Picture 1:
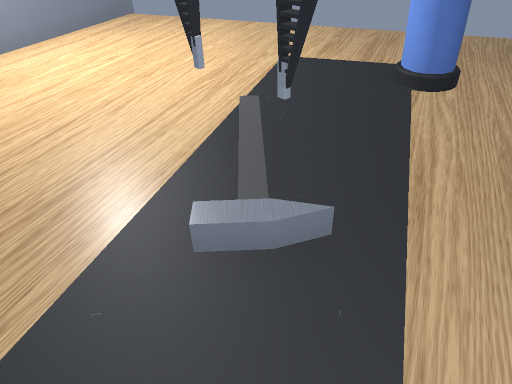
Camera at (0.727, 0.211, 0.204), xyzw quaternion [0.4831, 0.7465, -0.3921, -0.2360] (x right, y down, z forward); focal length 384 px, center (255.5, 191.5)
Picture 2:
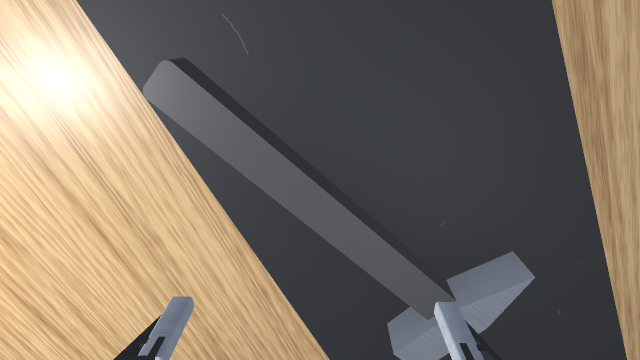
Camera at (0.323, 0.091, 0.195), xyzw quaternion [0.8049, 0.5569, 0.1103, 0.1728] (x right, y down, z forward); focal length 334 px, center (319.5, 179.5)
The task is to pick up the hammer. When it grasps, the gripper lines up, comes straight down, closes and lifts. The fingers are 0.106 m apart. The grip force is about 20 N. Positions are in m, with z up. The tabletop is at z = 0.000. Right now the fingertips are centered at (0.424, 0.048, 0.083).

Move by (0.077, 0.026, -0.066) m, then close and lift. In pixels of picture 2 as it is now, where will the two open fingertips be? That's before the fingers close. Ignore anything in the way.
(315, 302) and (468, 306)

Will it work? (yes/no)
no

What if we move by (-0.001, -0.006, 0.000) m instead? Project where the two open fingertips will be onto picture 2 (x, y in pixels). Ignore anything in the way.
(180, 304) and (419, 309)

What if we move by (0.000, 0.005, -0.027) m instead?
(220, 261) and (427, 265)
